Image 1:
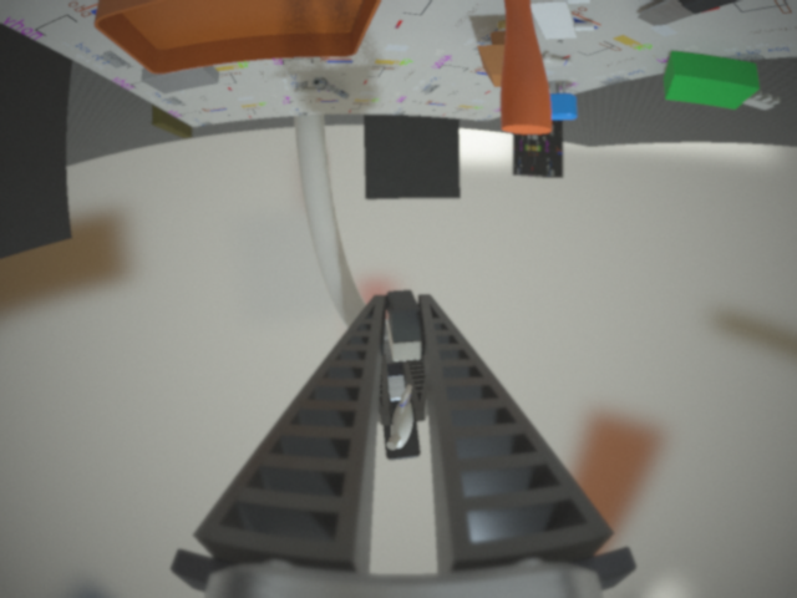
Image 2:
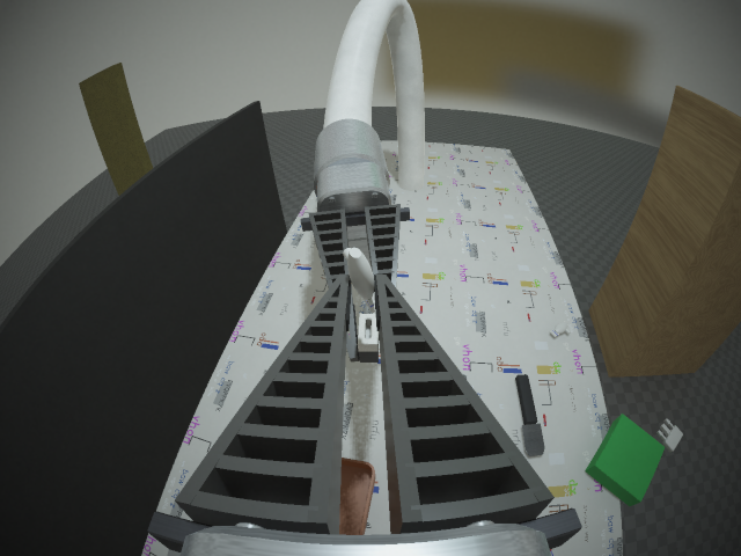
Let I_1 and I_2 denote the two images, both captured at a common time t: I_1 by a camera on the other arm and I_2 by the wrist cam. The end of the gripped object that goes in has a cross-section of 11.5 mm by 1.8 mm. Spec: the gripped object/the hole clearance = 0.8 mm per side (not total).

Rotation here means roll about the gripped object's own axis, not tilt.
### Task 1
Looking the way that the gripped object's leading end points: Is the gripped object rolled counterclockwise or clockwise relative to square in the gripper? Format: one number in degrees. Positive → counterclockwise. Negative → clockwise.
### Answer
24

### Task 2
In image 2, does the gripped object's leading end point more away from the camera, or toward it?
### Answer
Away
